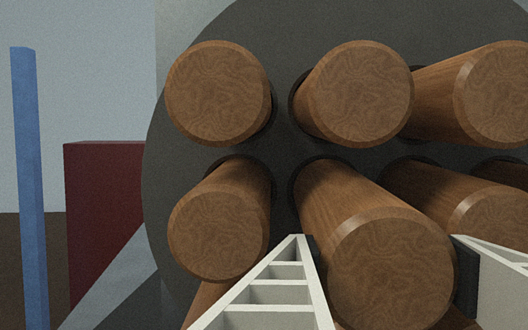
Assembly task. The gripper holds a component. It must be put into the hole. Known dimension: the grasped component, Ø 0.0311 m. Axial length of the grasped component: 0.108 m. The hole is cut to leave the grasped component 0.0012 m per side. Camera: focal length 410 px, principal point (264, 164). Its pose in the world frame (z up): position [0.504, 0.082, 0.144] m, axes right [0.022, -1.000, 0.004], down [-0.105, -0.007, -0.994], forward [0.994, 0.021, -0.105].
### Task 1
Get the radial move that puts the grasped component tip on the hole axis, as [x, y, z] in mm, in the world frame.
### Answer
[0.0, -0.1, -1.4]
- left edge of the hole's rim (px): (290, 192)
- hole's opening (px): (325, 192)
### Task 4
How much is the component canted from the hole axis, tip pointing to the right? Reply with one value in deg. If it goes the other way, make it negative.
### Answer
0
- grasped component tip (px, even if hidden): (325, 190)
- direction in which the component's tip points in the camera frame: [0.02, -0.11, 0.99]
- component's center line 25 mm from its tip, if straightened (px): (333, 201)
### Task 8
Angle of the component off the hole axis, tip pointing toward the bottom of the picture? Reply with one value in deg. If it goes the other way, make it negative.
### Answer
0
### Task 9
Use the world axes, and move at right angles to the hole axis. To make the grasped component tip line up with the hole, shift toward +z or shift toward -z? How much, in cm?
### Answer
-z, 0.14 cm
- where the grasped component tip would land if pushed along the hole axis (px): (325, 189)
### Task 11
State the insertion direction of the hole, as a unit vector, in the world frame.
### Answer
[1.00, 0.00, 0.00]
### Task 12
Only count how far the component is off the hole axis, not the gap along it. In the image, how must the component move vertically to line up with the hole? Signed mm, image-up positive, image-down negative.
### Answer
-1.4 mm
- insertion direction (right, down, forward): [0.02, -0.10, 0.99]
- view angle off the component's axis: 12°
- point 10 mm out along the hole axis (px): (327, 196)
